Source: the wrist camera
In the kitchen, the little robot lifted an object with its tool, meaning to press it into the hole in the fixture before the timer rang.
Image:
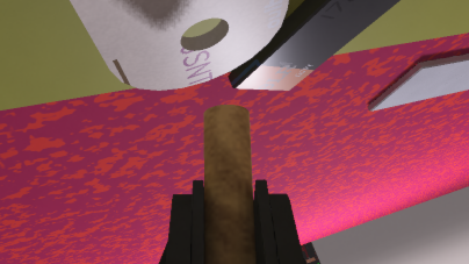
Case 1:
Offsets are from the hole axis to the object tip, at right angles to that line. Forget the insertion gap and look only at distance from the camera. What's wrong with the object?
Too far from the camera.

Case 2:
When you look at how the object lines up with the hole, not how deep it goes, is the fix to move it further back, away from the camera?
No

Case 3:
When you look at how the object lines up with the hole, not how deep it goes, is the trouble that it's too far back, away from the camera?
Yes

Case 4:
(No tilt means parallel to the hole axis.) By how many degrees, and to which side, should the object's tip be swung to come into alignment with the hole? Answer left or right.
19 degrees, left

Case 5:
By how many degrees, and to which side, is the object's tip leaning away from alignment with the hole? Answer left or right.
19 degrees, right
